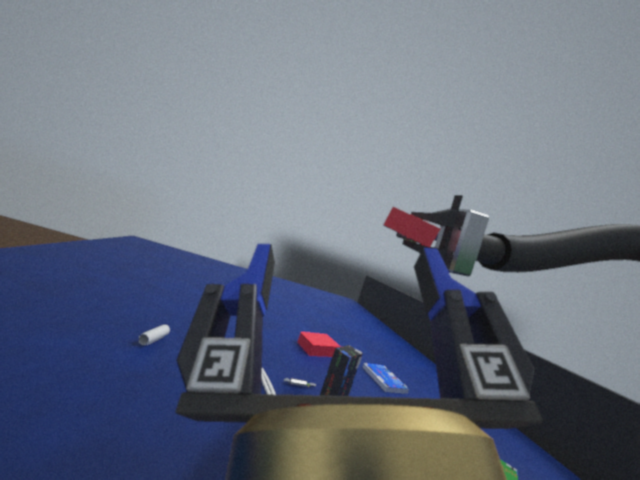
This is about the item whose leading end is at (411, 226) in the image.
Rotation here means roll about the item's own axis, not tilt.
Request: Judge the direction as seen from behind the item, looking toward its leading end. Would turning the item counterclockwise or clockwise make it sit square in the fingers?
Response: Clockwise

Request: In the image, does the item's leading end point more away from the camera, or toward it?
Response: Toward

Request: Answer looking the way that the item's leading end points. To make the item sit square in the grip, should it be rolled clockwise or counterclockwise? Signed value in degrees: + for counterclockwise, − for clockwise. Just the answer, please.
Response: -12

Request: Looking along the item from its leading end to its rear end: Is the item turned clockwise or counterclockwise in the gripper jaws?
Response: Clockwise
